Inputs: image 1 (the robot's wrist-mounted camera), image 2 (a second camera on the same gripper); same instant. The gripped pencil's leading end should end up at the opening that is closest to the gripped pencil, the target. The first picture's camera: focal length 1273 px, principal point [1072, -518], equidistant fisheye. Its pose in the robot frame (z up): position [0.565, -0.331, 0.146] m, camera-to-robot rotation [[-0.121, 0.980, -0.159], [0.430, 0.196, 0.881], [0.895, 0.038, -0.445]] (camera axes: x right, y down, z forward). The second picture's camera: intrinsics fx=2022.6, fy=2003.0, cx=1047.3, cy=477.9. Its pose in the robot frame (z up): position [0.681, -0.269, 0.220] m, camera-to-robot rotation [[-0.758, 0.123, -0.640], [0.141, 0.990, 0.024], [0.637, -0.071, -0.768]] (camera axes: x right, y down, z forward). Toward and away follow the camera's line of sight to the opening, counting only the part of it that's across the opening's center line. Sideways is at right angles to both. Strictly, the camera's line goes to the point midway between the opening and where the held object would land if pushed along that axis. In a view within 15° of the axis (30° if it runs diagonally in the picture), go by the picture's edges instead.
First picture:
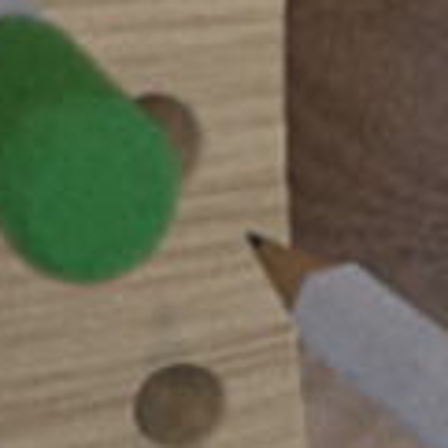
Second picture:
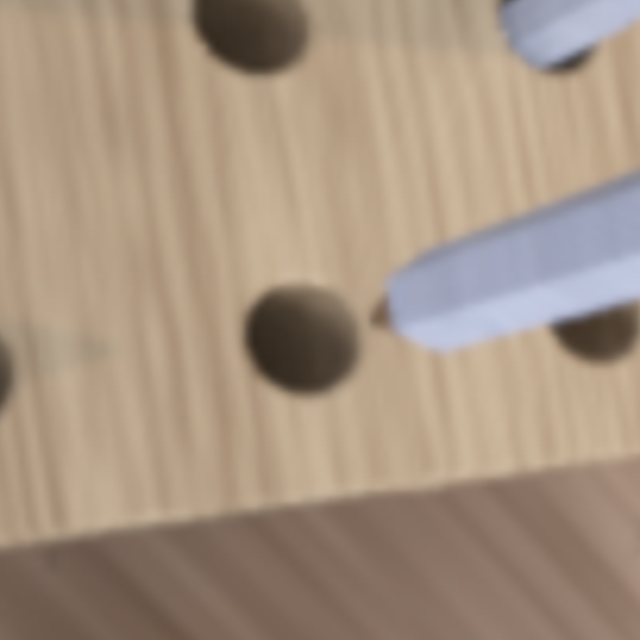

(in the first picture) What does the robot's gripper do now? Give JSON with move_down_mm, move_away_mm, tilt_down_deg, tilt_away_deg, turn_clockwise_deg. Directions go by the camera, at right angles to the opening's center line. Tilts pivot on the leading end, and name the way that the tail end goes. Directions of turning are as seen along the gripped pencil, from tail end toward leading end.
{"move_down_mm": 0.3, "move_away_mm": -0.7, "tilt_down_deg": 0, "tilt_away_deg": 0, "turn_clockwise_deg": 0}
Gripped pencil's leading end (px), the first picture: [250, 236]
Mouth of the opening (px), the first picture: [153, 147]
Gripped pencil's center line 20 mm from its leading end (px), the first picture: [402, 363]
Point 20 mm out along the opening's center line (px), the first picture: [266, 255]
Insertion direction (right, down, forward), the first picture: [-0.89, -0.04, 0.45]
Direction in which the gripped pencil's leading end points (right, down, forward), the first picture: [-0.90, -0.04, 0.44]
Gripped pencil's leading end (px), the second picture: [374, 320]
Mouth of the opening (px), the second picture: [304, 337]
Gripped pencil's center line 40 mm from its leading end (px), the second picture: [606, 244]
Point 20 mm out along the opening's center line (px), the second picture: [394, 305]
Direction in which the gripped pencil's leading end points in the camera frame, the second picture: [-0.63, 0.06, 0.77]
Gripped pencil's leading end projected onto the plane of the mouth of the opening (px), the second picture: [302, 345]
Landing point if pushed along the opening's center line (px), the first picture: [160, 150]
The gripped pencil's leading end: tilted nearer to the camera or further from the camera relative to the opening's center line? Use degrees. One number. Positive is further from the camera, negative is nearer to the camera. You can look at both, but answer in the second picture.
0.3
